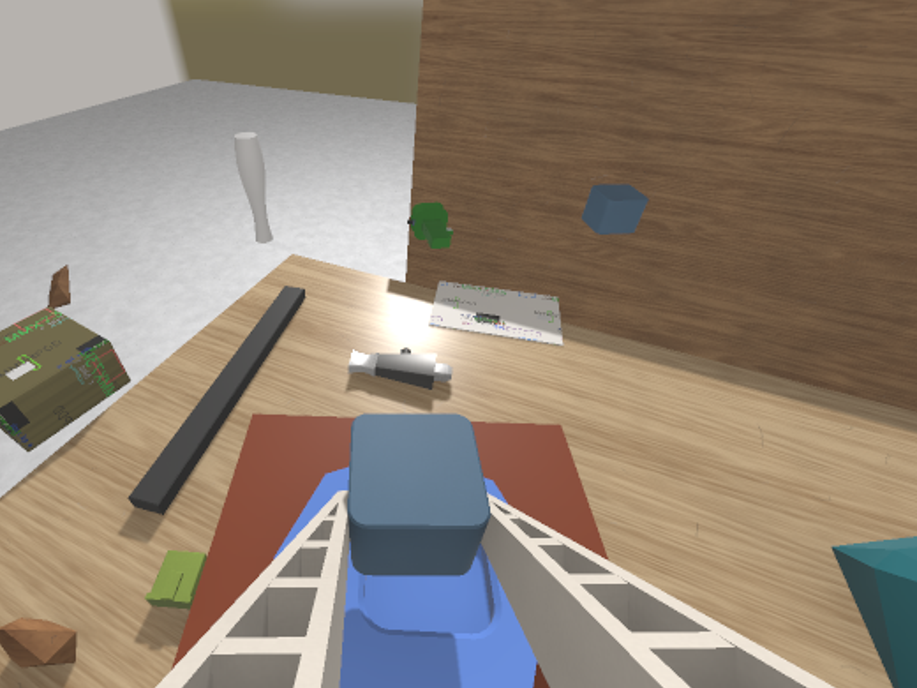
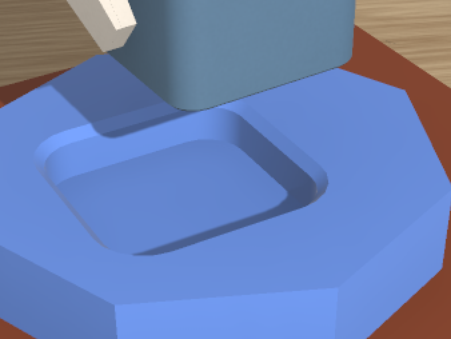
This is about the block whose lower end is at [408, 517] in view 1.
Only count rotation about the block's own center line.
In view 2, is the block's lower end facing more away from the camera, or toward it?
away

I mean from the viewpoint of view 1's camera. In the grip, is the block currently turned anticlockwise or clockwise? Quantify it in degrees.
clockwise, 1 degree
